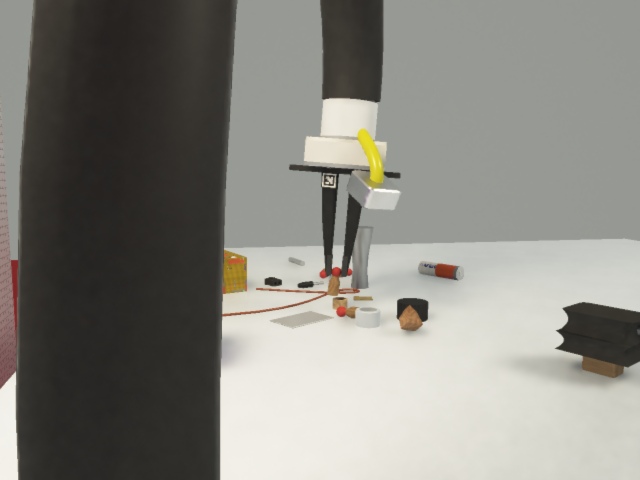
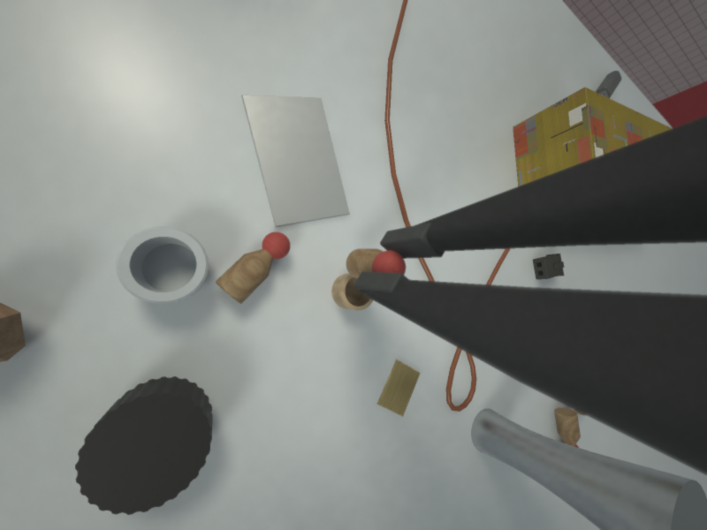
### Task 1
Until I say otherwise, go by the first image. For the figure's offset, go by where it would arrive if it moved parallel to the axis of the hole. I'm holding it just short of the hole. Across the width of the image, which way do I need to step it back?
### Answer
To the right.
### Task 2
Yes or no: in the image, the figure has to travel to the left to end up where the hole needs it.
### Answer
No
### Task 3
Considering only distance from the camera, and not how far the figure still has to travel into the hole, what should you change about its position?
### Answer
Move it farther from the camera
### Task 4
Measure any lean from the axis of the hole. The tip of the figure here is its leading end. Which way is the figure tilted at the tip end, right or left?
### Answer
Left
